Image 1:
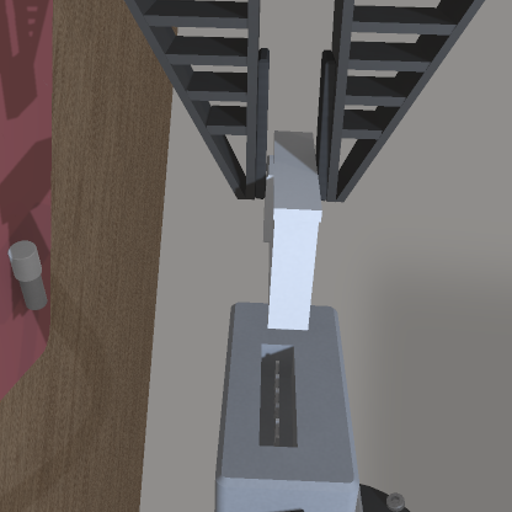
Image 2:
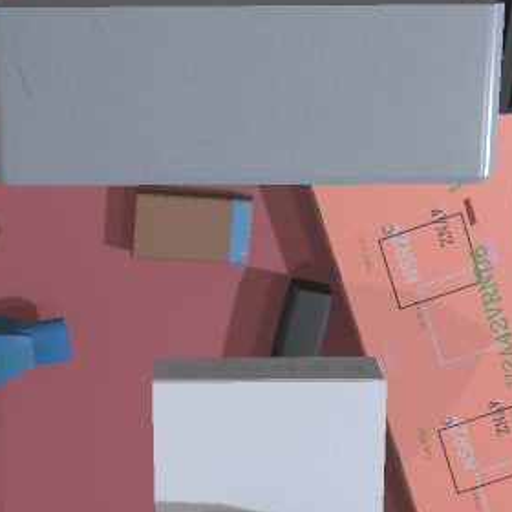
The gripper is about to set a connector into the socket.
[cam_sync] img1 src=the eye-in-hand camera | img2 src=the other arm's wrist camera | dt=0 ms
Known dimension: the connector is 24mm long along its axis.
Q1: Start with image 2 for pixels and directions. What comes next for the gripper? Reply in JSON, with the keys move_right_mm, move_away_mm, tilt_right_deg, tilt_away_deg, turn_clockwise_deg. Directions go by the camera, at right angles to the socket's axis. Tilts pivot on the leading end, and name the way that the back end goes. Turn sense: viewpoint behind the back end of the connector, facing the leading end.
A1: {"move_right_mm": 0.0, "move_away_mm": 0.0, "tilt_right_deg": 0, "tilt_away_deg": 0, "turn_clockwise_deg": 0}
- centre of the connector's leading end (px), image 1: [286, 281]
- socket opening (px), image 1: [278, 391]
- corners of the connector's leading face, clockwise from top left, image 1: [269, 240], [302, 241], [307, 331], [267, 329]
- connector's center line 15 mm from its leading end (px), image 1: [292, 210]
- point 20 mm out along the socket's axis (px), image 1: [284, 312]
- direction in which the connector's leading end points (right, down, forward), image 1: [-0.05, 0.87, 0.48]
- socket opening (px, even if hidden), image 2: [269, 154]
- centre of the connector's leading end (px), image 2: [267, 367]
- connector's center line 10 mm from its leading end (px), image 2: [267, 441]
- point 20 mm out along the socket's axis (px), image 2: [268, 314]
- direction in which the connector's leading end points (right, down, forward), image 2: [-0.01, -0.98, -0.21]
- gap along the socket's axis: 27.1 mm
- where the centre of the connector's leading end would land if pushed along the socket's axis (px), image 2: [269, 154]
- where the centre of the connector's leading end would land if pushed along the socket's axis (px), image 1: [278, 391]
